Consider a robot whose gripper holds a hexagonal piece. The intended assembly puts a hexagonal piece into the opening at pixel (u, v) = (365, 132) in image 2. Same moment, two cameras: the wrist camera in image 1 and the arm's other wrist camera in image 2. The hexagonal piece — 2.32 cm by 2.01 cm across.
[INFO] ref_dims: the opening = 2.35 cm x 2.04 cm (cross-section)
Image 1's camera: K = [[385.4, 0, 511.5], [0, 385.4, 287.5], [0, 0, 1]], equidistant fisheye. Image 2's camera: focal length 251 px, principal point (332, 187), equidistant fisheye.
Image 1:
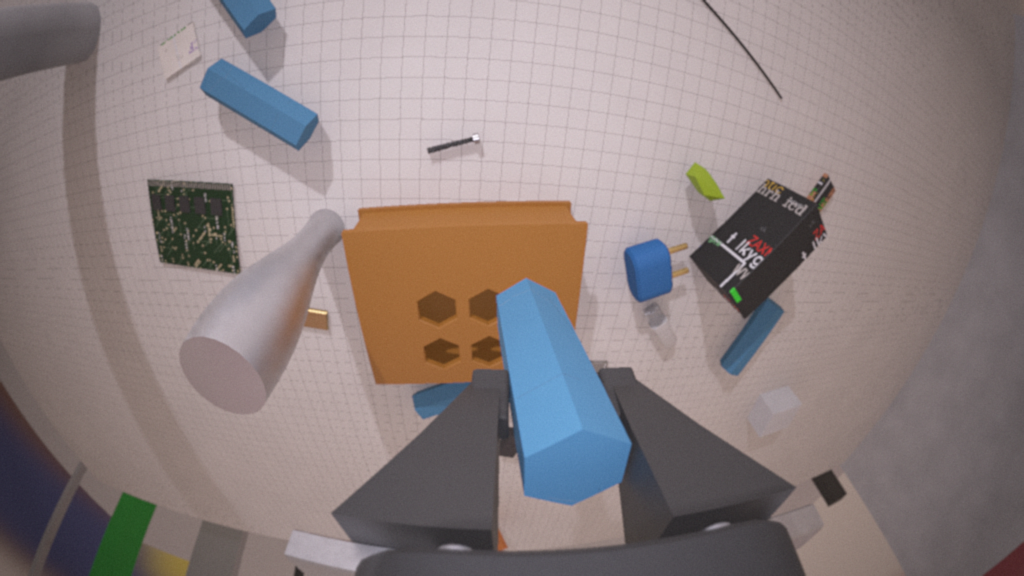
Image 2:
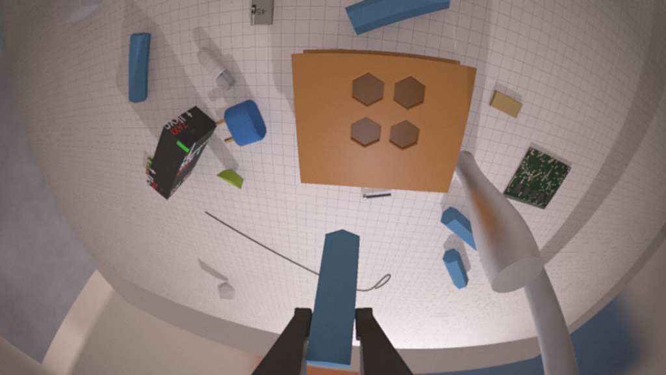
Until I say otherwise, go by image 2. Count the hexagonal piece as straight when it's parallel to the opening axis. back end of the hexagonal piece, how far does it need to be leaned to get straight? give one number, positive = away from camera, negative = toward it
-8°
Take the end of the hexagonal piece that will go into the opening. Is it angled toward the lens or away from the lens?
Toward the lens
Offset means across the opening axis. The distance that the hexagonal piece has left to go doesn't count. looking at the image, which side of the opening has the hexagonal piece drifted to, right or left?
left
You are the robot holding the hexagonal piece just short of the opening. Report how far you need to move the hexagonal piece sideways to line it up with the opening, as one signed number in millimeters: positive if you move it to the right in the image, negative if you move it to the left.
+8.3 mm
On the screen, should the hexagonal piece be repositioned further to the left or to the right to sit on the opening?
It should be repositioned further to the right.
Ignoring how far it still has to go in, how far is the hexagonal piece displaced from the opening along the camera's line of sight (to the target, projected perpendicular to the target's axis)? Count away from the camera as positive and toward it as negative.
+41.7 mm
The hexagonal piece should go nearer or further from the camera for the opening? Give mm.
Nearer, 41.7 mm.
